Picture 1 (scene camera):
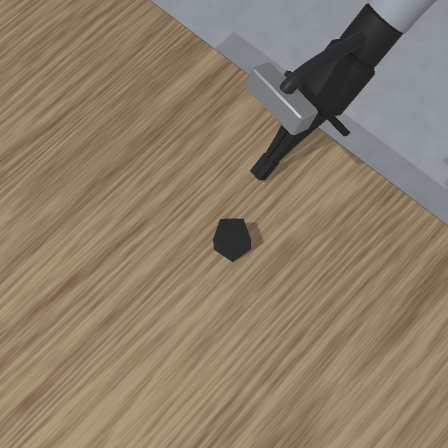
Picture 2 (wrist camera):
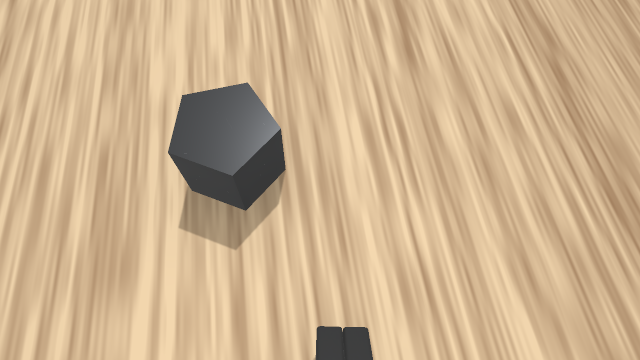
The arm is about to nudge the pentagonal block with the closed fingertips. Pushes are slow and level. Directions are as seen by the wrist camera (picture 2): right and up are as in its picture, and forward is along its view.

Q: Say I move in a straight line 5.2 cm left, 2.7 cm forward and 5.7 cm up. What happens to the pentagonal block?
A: It slides, and turns clockwise by about 30° (seen from above).
